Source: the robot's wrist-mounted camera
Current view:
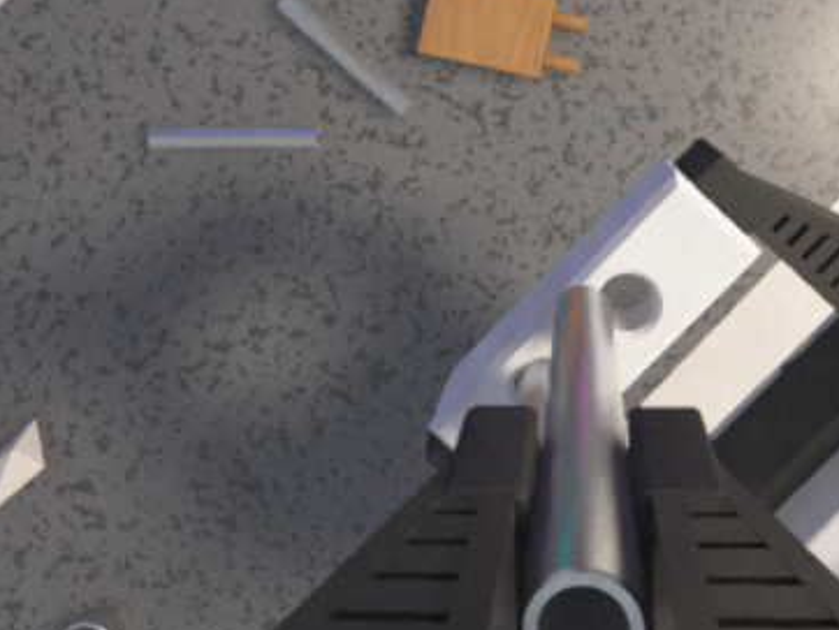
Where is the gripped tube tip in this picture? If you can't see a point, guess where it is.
(583, 312)
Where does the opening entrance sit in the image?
(627, 304)
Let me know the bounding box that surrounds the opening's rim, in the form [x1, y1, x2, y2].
[597, 275, 657, 333]
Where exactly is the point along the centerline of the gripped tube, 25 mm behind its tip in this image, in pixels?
(583, 377)
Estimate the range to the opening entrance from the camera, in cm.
13.2 cm
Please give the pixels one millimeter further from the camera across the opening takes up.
5.4
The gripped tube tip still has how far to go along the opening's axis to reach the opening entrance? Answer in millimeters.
2.9 mm
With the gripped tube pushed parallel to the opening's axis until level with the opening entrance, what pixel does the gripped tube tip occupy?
(583, 306)
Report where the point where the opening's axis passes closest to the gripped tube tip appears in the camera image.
(628, 310)
